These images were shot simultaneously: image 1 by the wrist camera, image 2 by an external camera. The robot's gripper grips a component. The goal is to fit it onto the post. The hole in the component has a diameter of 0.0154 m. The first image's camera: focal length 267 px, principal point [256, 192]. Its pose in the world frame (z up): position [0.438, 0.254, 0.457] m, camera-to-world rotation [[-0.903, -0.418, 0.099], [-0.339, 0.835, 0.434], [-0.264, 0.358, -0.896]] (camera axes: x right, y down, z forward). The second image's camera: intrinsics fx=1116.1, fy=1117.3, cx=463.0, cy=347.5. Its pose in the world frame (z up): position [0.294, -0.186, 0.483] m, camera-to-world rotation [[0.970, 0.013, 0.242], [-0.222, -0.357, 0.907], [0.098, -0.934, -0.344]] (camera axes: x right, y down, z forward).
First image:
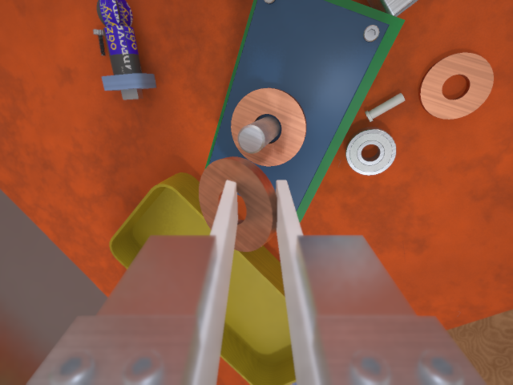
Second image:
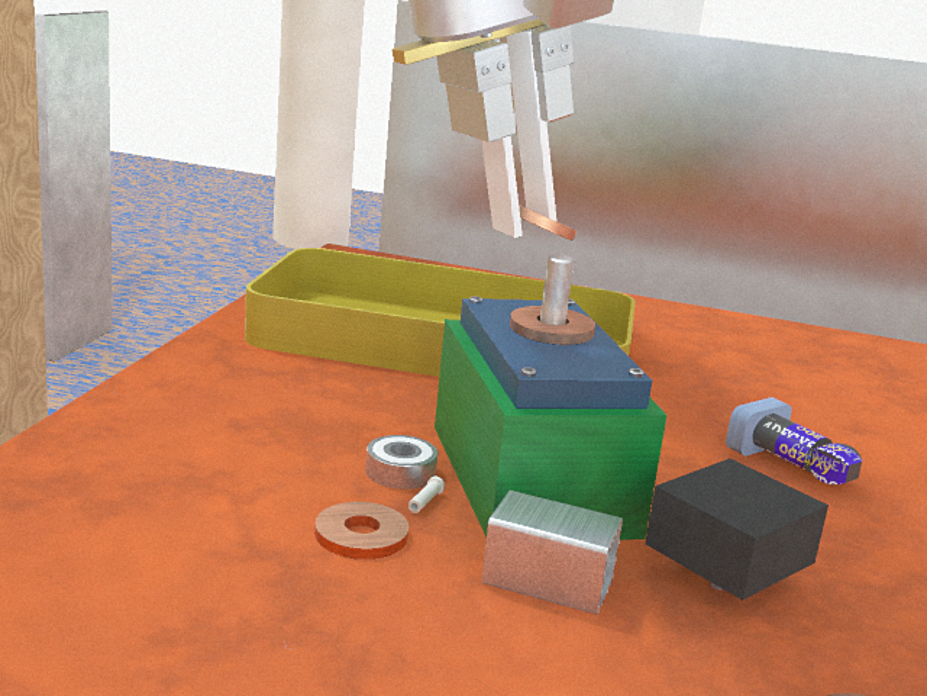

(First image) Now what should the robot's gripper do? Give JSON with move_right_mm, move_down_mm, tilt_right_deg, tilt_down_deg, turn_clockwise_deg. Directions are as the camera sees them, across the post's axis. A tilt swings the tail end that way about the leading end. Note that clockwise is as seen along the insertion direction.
{"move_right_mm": 2.2, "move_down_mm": -25.3, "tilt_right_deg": 21, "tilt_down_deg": 2, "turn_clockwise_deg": 0}
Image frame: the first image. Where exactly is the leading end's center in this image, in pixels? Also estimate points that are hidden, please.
[240, 203]
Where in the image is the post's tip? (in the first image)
[250, 139]
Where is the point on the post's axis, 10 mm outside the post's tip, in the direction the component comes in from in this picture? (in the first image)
[243, 144]
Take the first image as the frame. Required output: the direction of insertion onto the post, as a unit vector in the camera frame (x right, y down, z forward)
[0.26, -0.36, 0.90]
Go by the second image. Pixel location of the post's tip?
[561, 257]
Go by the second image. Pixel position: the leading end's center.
[534, 223]
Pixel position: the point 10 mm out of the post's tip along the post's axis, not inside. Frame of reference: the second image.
[564, 236]
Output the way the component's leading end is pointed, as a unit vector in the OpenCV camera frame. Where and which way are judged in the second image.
[-0.41, 0.90, 0.14]
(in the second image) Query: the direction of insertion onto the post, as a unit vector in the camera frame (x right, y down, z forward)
[-0.10, 0.93, 0.34]
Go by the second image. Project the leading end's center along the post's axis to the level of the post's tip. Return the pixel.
[532, 242]
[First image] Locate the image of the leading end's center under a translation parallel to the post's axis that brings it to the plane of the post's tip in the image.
[246, 195]
